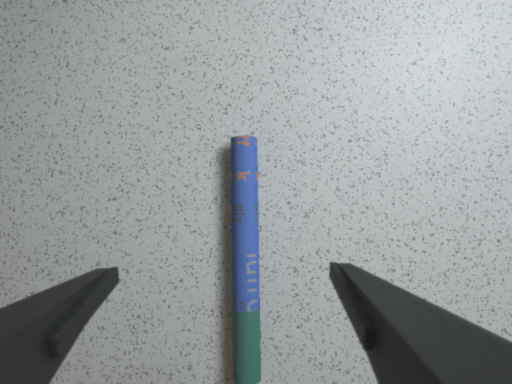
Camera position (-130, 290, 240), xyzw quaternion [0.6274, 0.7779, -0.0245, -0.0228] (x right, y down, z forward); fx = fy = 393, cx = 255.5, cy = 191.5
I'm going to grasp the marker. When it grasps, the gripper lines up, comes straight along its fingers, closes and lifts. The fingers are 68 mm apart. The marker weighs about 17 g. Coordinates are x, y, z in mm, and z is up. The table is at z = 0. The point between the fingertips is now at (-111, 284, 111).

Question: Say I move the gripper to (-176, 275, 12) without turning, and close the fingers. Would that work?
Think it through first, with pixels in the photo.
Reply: Open fingertips: (187, 136) and (303, 134)
Their height above the table: 12 mm
Way in: clear.
The fingers overlap it by 5 mm from their tips.
They meet a corner or a slope.
That's too steep for friction to hold.
Answer: No
